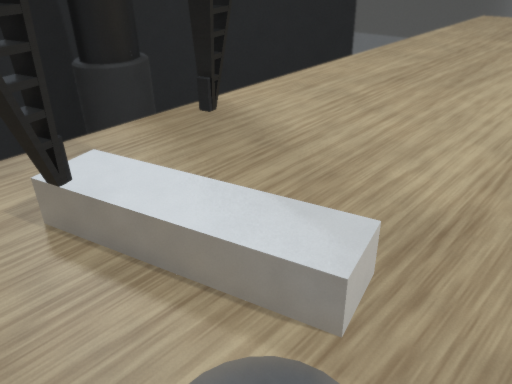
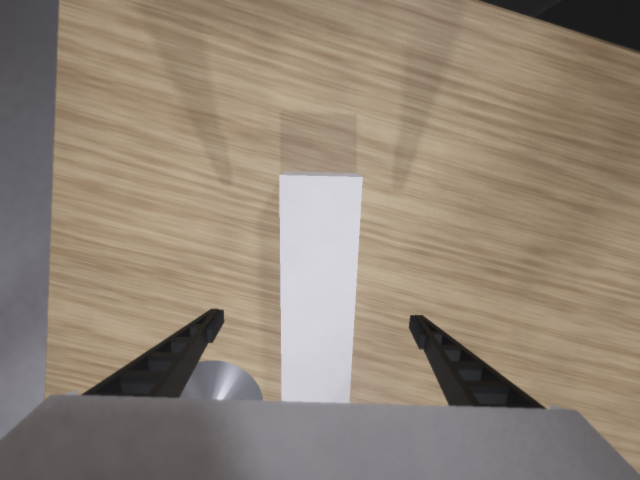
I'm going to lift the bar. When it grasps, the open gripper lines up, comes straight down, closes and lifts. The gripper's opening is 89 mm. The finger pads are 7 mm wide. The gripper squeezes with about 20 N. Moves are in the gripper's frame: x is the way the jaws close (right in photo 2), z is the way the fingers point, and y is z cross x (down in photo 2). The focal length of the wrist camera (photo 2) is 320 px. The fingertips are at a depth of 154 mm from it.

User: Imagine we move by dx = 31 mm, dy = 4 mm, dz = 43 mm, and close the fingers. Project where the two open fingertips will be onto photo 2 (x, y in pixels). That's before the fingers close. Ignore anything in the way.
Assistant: (295, 287) and (440, 291)

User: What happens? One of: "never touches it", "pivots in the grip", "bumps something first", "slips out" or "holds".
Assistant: bumps something first

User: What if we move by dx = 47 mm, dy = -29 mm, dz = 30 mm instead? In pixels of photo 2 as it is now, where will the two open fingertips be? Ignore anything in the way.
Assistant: (324, 242) and (486, 247)

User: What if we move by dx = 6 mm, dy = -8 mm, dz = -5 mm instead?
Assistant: (232, 305) and (426, 310)

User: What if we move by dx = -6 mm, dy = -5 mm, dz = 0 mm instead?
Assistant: (211, 304) and (398, 310)

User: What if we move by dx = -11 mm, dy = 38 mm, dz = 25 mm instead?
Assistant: (221, 351) and (372, 356)

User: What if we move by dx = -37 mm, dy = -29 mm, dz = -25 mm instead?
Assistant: (102, 276) and (336, 283)

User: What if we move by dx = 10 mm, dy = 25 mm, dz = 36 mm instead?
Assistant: (259, 323) and (405, 327)

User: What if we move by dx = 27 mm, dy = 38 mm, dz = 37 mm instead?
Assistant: (288, 341) and (430, 346)
